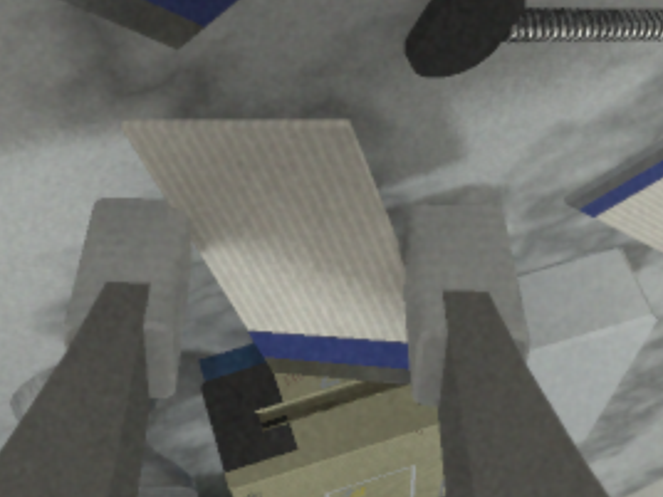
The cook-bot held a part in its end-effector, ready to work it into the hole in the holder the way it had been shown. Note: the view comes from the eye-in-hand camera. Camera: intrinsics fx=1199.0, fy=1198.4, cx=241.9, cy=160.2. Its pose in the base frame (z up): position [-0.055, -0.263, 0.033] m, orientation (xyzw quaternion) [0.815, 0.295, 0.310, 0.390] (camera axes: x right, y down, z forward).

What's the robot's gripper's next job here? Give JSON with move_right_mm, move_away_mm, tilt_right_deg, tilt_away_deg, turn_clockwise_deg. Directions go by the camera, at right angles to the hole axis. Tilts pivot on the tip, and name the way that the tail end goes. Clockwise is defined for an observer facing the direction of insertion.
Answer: {"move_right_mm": -1.7, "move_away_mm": 1.0, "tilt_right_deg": 12, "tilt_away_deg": -9, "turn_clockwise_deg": -29}
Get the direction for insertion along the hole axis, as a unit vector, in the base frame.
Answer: [0.82, -0.58, 0.00]
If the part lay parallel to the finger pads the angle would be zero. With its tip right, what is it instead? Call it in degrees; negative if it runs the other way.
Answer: +17
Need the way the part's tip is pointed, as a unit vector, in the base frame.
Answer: [0.88, -0.42, 0.20]
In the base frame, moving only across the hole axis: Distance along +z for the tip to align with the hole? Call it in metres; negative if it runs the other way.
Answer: -0.001
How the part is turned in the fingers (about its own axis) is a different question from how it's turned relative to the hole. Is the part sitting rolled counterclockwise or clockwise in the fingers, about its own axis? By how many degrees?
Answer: 13° clockwise
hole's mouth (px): [348, 393]
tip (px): [361, 375]
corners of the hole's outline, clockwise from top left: [258, 412], [431, 358], [437, 373], [262, 428]
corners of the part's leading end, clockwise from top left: [275, 363], [454, 379], [452, 388], [273, 372]
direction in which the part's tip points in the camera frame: [0.31, 0.60, 0.74]
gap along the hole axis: 0.009 m
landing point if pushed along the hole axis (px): [362, 400]
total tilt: 15°
